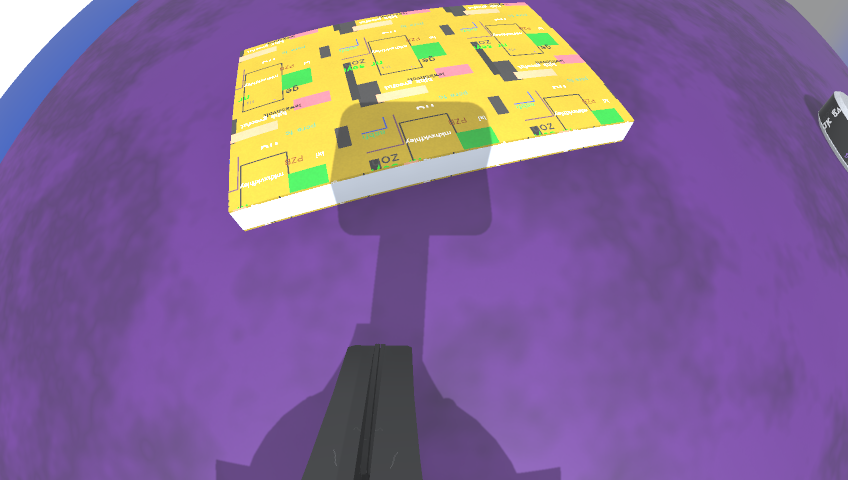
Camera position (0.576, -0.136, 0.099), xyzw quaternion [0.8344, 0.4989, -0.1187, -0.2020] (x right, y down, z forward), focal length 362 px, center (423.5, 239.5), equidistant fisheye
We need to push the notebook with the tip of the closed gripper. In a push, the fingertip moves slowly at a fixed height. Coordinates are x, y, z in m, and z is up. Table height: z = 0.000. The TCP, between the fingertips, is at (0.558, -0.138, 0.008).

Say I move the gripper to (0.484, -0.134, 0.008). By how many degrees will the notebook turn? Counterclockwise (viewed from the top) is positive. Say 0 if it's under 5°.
-12
